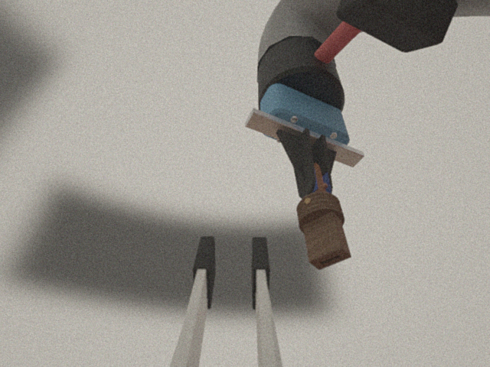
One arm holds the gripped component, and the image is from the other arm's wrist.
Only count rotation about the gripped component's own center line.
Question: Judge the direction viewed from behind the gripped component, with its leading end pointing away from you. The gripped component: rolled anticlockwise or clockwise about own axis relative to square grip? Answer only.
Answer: Anticlockwise
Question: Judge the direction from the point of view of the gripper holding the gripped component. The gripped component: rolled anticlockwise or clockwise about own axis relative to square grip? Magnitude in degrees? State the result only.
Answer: Anticlockwise, 25°
